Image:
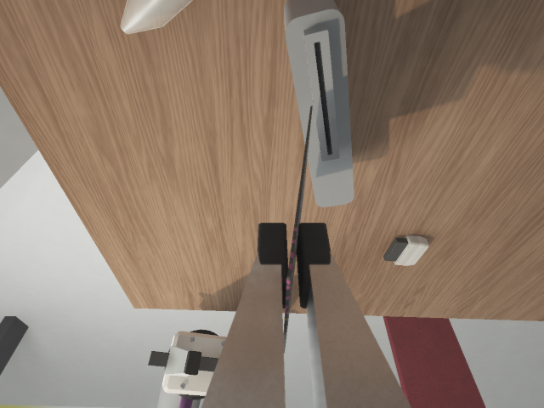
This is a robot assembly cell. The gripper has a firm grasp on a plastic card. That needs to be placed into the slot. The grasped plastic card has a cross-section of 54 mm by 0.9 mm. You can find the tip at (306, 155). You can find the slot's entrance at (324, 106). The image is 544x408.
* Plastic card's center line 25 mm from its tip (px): (302, 188)
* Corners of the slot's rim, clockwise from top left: (313, 42), (320, 41), (332, 154), (327, 155)
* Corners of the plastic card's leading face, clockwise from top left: (310, 108), (312, 108), (303, 192), (302, 192)
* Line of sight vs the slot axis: 27.9°
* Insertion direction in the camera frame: [0.01, -0.70, 0.71]
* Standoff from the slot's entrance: 6 mm
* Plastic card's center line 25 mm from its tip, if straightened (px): (310, 188)
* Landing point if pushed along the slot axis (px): (305, 149)
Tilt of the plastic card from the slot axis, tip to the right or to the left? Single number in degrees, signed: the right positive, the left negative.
8.2
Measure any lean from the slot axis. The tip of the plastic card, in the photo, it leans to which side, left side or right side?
right
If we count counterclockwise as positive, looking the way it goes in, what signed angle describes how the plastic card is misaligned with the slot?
-13.1°
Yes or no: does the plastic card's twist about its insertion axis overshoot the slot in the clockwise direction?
Yes
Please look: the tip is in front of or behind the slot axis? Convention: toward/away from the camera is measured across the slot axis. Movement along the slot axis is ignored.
Behind
